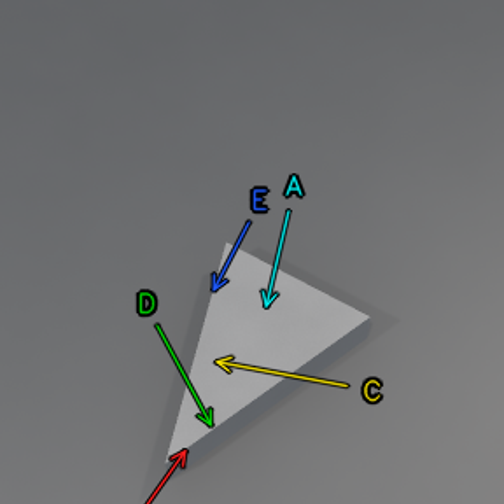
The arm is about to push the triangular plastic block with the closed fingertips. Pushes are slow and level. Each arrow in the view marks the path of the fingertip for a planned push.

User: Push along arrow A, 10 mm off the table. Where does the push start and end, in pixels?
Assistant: From (288, 210) to (266, 306)

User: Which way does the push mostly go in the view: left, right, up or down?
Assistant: down

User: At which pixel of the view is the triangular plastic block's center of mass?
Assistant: (255, 347)

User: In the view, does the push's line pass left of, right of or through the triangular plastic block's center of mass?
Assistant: Through it

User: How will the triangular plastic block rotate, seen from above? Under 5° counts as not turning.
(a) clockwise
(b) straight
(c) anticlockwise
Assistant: b
